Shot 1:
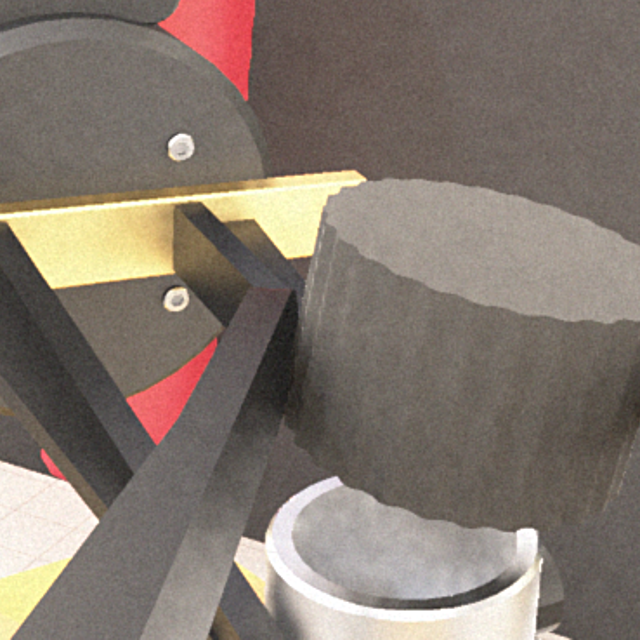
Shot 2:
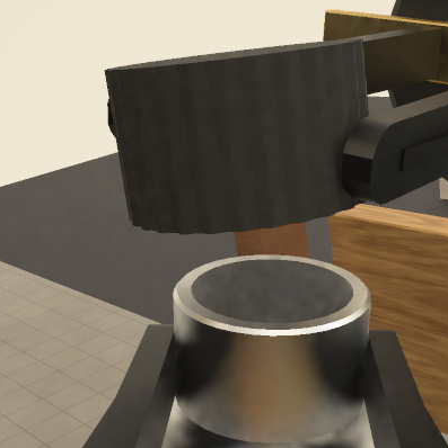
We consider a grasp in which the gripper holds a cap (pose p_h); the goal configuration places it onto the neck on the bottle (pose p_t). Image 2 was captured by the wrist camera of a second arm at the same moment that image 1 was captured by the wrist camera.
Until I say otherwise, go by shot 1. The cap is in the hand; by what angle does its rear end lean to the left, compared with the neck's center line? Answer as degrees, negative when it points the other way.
-9
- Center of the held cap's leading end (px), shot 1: [453, 432]
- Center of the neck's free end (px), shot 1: [405, 532]
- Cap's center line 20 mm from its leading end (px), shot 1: [501, 247]
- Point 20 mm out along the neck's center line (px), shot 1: [416, 353]
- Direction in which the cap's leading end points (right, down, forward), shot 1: [-0.23, 0.93, 0.30]
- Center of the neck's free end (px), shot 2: [272, 288]
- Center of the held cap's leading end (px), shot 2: [252, 202]
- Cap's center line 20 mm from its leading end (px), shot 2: [234, 57]
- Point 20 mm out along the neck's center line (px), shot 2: [275, 152]
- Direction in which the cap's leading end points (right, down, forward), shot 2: [0.11, 0.95, 0.28]
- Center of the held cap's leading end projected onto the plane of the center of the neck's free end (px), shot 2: [251, 280]
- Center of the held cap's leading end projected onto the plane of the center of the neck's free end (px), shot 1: [445, 538]
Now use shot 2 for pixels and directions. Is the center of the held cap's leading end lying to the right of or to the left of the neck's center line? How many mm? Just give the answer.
Left, 3.1 mm
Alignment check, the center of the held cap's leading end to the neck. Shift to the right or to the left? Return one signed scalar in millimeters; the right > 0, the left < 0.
3.1
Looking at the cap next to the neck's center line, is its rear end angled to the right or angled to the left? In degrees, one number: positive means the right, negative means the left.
-8
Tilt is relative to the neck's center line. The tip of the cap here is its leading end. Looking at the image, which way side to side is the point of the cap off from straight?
Right
